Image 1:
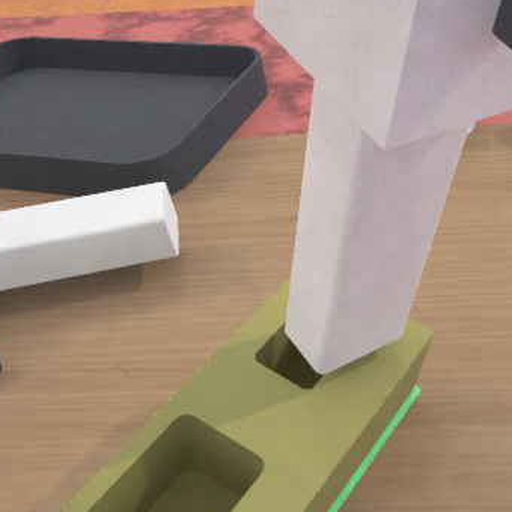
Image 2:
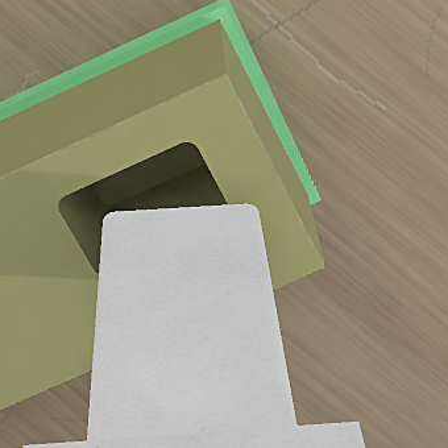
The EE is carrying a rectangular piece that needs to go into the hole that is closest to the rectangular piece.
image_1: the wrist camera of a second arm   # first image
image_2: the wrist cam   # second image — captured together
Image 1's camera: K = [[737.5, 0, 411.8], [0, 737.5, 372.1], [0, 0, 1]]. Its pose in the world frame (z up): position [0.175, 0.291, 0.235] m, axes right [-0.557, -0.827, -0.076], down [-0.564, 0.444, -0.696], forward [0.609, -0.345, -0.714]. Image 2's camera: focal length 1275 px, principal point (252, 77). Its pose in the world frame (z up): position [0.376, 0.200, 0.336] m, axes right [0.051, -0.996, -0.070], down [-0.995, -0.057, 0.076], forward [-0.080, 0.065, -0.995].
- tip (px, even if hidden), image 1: (344, 332)
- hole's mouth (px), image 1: (309, 341)
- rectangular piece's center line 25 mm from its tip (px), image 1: (357, 273)
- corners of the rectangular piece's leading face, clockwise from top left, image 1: (284, 329), (366, 293), (402, 335), (320, 375)
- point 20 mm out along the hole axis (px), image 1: (316, 296)
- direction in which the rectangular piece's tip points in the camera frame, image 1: [-0.21, 0.58, 0.79]
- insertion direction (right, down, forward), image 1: [-0.20, 0.57, 0.80]
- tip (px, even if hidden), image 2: (183, 251)
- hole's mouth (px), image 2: (145, 209)
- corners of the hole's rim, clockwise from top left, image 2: (53, 201), (192, 137), (235, 218), (99, 279)
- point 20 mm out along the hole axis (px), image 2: (143, 259)
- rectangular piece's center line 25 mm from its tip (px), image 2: (186, 318)
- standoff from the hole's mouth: 6.5 mm
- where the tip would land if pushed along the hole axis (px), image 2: (182, 235)
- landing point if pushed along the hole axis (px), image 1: (341, 346)
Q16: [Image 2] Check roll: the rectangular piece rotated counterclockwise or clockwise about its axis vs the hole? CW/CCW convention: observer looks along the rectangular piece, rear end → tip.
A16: clockwise
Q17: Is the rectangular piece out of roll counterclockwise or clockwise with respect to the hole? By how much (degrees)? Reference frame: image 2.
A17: 23° clockwise
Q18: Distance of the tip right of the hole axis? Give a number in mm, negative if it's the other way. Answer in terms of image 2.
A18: 7.4
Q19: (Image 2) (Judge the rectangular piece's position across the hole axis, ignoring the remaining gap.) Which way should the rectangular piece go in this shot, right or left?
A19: It should go left.
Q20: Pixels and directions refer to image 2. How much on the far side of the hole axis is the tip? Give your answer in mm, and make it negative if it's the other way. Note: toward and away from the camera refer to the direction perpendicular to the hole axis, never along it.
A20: 5.7
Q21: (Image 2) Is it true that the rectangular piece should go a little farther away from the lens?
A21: No
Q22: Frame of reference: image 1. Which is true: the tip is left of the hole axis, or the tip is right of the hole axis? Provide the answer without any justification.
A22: right
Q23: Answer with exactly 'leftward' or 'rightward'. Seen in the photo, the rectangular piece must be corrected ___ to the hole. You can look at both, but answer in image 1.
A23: leftward
